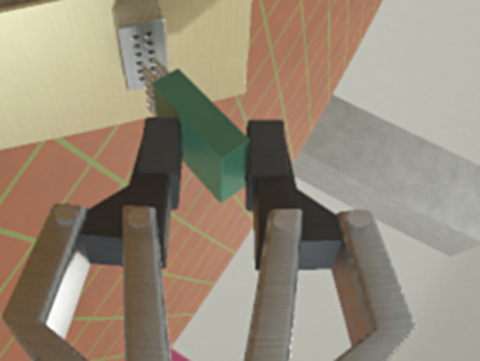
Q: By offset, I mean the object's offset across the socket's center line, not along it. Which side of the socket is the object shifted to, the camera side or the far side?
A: The far side, 2.2 mm.
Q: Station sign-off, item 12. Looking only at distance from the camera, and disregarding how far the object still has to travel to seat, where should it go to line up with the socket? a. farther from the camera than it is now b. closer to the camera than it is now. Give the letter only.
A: b
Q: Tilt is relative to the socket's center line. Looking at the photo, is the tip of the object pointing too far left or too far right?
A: It's pointing too far left.
